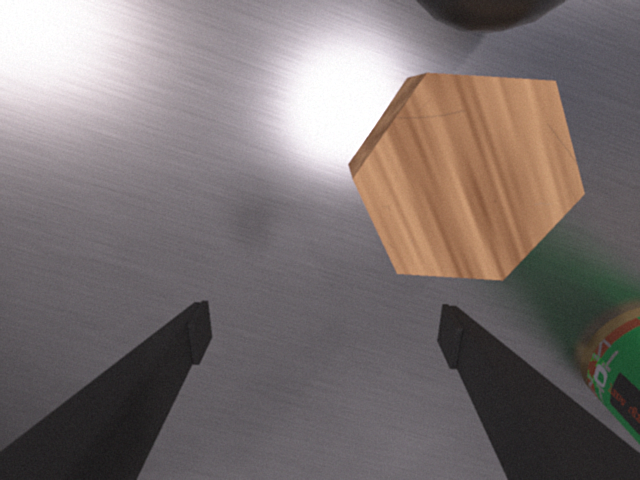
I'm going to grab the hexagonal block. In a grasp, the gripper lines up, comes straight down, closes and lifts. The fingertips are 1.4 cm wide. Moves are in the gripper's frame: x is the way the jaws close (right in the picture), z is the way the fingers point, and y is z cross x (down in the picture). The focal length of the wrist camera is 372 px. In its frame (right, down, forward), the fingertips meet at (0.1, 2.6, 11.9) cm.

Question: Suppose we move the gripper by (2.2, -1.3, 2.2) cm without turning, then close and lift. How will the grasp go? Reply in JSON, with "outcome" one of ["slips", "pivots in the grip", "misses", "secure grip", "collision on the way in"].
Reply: {"outcome": "collision on the way in"}

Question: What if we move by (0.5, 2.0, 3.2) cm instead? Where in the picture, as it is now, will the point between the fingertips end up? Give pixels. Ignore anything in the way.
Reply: (337, 318)

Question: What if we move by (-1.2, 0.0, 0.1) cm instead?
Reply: (286, 317)

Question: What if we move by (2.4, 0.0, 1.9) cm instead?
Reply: (390, 292)
